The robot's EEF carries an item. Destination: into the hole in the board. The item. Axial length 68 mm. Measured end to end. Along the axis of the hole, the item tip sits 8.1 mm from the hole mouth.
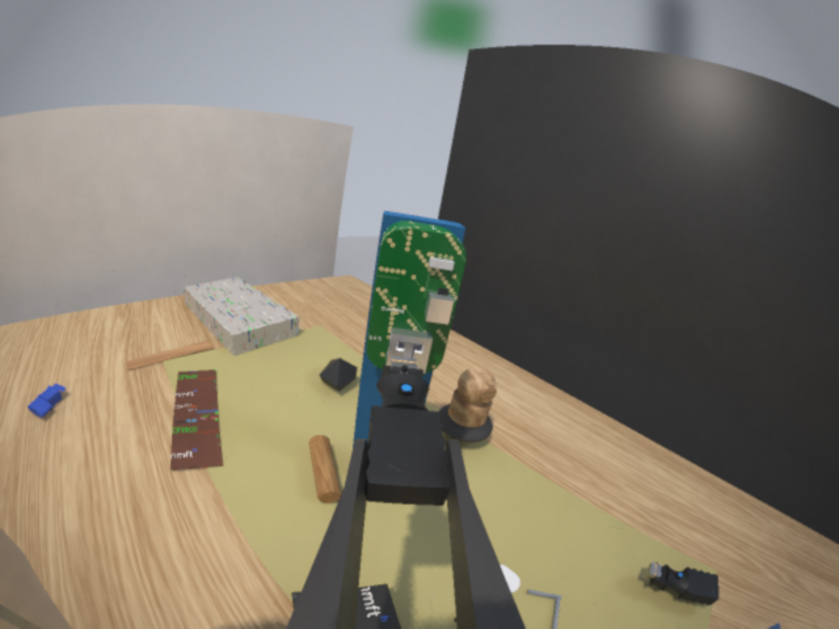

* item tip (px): (402, 367)
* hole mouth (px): (408, 354)
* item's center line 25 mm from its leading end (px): (403, 402)
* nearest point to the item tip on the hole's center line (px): (409, 363)
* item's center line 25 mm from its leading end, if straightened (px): (403, 402)
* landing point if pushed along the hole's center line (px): (401, 357)
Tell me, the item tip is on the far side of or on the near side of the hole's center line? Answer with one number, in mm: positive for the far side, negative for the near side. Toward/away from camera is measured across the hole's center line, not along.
1.5
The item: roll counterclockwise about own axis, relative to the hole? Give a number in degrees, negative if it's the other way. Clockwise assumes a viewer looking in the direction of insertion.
1
